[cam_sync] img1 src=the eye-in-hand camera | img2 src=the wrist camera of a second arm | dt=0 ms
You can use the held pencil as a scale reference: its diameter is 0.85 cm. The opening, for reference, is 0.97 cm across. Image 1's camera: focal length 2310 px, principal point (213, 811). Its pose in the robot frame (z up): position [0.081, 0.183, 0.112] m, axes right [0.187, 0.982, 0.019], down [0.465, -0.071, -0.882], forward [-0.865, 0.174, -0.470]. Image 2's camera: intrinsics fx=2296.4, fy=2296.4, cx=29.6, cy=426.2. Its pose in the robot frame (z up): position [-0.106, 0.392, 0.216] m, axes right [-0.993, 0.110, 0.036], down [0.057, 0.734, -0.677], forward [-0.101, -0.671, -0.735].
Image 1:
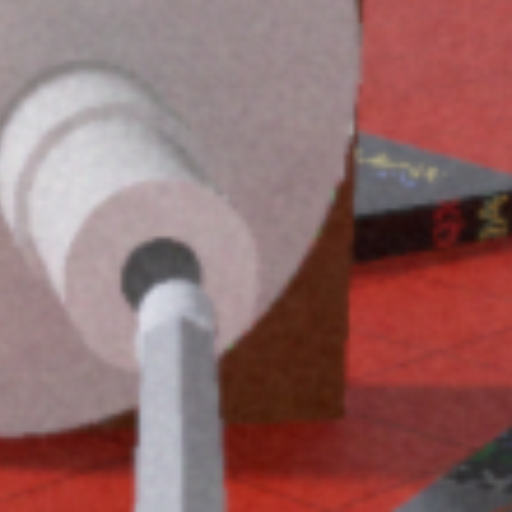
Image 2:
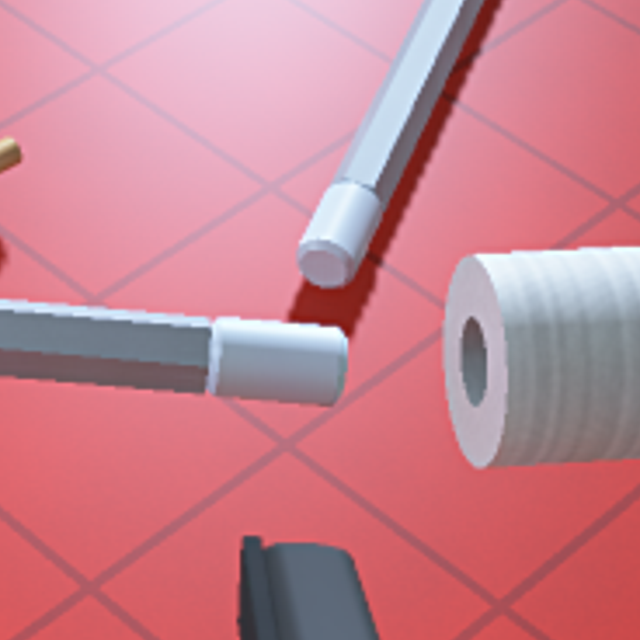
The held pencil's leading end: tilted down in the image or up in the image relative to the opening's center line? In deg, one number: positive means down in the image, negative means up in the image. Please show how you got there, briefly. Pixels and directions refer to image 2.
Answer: Leading end at (342, 368)
30 mm back along its center line: (63, 343)
If it were straight, that would be at (64, 383)
The difference has a component of 40.6 px up in the image
At about 9.43 px/mm, that's 40.6 / 9.43 = 4.3 mm
Its tail end leans asin(4.3 / 30) = 8° that way, so its leading end points down in the image
So: 8
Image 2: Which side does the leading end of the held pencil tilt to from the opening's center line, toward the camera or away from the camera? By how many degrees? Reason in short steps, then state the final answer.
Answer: If it were straight, the held pencil would be seen about 76° from end-on
It's seen about 82° from end-on
Its tail end leans 82 - 76 = 6° away from the camera, so its leading end points toward the camera
So: Toward, 6°
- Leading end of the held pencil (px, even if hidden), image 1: (178, 317)
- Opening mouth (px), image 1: (161, 279)
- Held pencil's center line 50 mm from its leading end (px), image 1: (179, 458)
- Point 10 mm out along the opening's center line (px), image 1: (176, 303)
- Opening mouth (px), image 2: (473, 361)
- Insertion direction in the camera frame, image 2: [0.99, -0.06, 0.10]
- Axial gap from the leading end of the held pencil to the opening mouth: 14.1 mm
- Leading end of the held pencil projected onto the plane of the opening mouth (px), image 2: (471, 361)
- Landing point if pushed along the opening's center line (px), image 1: (156, 283)
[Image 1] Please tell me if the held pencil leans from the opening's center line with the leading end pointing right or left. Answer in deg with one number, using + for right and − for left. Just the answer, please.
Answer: 10
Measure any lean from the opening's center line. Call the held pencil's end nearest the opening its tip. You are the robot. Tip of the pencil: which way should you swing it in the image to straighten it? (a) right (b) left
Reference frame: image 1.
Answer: b
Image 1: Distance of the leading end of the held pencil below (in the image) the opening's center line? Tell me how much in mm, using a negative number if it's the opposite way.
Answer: 0.5
